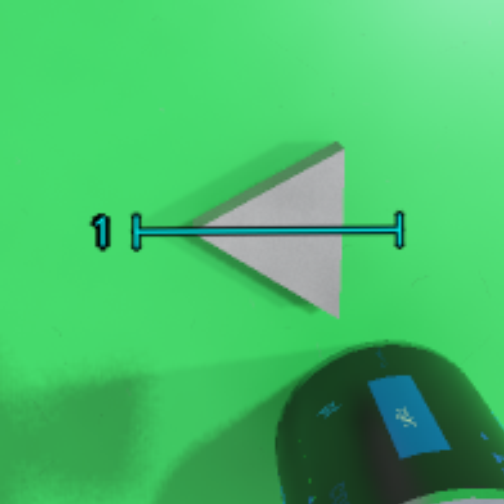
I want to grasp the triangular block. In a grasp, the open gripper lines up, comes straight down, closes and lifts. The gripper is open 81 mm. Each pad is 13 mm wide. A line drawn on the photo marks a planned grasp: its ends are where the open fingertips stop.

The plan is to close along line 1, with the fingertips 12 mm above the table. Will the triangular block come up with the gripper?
Yes.
